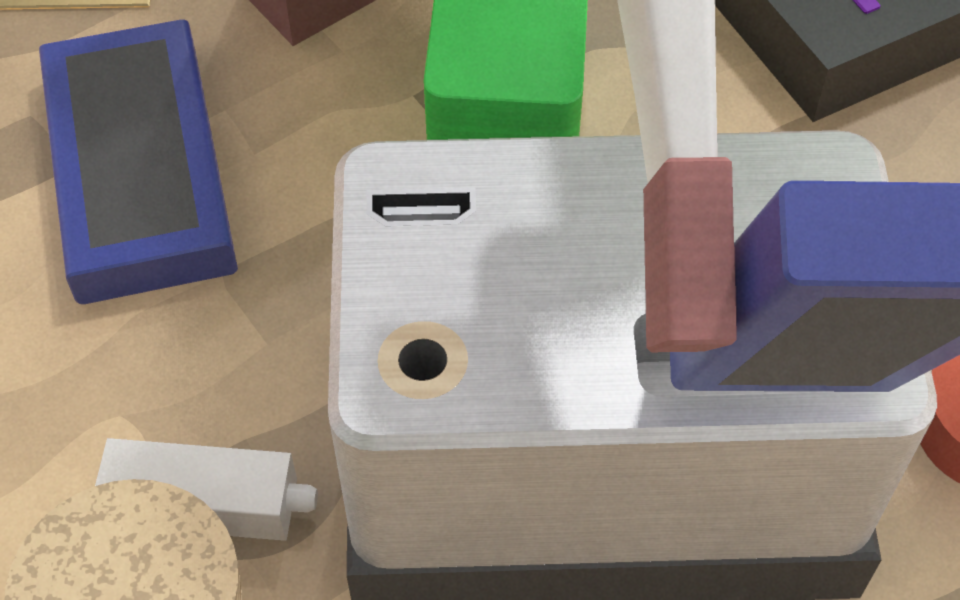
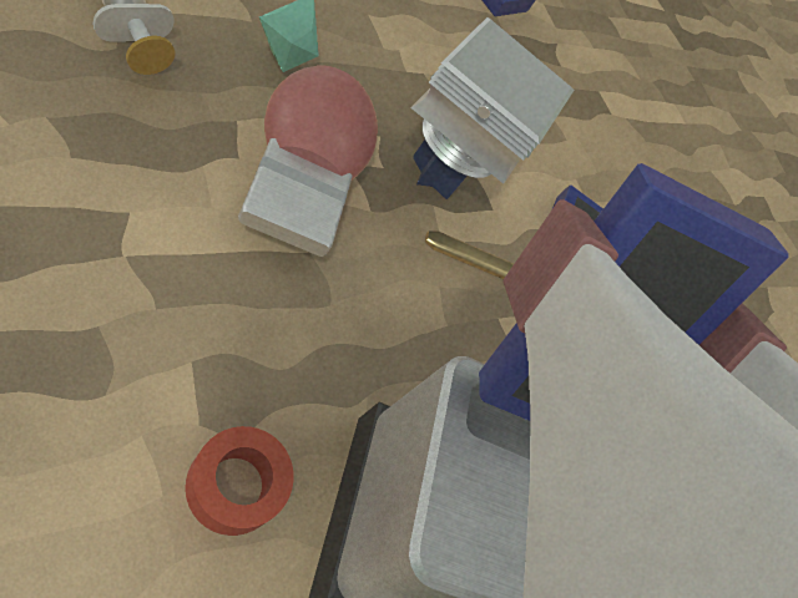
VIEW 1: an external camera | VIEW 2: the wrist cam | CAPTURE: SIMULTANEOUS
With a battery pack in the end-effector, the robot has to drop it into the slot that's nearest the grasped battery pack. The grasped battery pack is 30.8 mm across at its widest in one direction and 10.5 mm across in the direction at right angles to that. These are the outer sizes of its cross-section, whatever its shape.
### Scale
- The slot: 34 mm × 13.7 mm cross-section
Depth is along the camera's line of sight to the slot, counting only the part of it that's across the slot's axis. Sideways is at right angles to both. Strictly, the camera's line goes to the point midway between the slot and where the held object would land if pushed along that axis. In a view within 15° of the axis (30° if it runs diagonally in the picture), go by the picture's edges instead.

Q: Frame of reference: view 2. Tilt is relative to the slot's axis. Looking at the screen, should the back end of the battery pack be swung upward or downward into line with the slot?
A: downward

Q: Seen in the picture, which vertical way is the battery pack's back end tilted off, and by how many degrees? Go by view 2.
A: Up, 16°

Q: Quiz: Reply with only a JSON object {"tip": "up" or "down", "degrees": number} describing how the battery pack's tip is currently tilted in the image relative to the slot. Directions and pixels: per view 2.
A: {"tip": "down", "degrees": 16}

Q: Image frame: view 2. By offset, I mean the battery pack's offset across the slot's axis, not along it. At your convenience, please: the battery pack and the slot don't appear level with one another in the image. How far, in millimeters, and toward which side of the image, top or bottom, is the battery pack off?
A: Toward the top, 3.9 mm

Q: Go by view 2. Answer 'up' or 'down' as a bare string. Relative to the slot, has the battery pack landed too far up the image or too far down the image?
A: up

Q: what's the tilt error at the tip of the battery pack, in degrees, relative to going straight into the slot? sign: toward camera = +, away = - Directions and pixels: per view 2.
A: +11°
